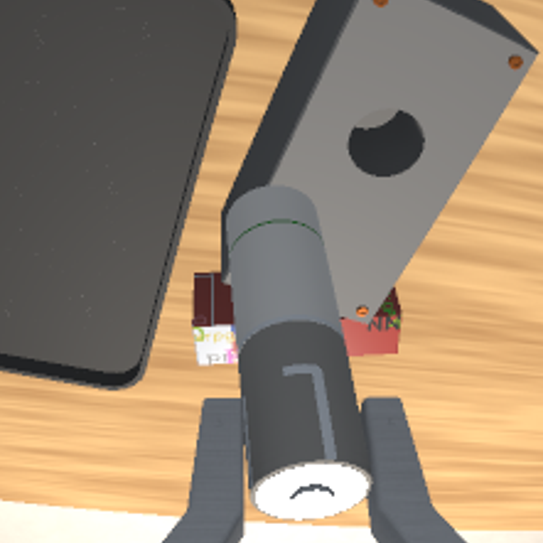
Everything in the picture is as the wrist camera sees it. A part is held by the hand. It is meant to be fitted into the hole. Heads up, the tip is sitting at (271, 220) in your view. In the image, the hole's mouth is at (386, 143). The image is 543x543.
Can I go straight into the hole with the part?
No. Swing the part's rear end 7 degrees nearer to the camera, pivoting on its tip. Move the part 32.8 mm to the right and 11.3 mm further from the camera. Then push it straight in.
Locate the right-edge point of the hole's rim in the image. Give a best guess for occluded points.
(424, 135)
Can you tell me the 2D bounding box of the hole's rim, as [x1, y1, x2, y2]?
[348, 108, 424, 176]
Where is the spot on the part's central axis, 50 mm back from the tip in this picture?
(298, 397)
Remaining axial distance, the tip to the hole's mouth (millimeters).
41.9 mm
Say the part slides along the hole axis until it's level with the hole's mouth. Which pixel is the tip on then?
(263, 136)
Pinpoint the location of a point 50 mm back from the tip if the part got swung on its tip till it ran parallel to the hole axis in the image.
(286, 378)
